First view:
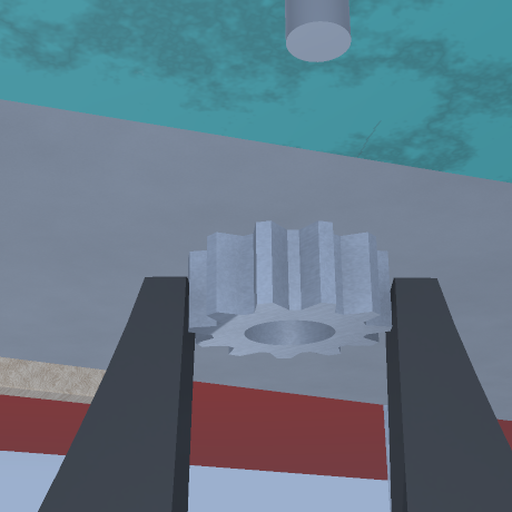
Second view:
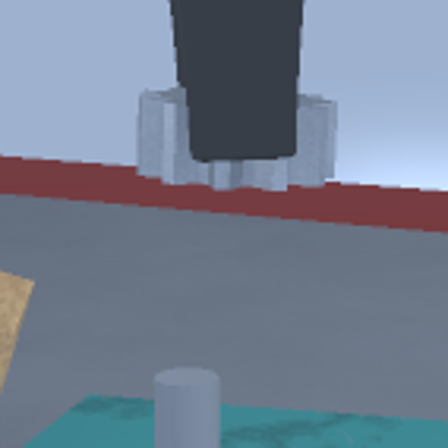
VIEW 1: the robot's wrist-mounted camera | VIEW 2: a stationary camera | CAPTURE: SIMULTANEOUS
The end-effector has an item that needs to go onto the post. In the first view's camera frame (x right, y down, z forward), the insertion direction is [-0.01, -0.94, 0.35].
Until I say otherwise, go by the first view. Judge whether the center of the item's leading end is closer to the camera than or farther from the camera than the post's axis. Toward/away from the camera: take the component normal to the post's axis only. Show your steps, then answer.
The first view: leading end at (287, 259), post at (318, 42)
The second view: leading end at (235, 174), post at (186, 376)
Let g be the gap along the axis, d the offset away from the first view's camera, and s the offset to the right in the first view
s ≈ -5.8 mm
In the first view it looks 31.2 mm out along the axis: 0.8 g + 0.6 d + 0.01 s = 31.2
In the second view it looks 7.7 mm across the axis (right is positive): 1.0 d - 0.07 s = 7.7
Solving: g = 33.6 mm, d = 7.3 mm
Answer: farther

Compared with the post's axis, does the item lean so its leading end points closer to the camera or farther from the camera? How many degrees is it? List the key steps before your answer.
If it were straight, the item would be seen about 67° from end-on
It's seen about 69° from end-on
Its rear end leans 69 - 67 = 2° farther from the camera, so its leading end points closer to the camera
Answer: closer, 2°

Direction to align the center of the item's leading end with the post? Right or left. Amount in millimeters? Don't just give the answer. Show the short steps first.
Leading end at (287, 259), post at (318, 42)
Gap along the axis ≈ 33.6 mm
Pushed straight on, it lands at (283, 71)
Its miss has a component of 36.0 px left
Scale that way ≈ 6.23 px/mm
Offset = 36.0 / 6.23 = 5.8 mm
Answer: right, 5.8 mm

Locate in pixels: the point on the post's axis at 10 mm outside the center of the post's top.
(320, 97)

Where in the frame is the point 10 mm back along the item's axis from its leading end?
(289, 322)

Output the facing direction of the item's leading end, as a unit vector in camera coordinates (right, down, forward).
[-0.02, -0.95, 0.31]

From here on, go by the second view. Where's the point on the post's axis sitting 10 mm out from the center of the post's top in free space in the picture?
(185, 316)

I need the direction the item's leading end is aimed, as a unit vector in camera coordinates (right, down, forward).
[-0.06, 0.98, 0.20]

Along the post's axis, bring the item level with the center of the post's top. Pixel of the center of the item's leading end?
(236, 385)
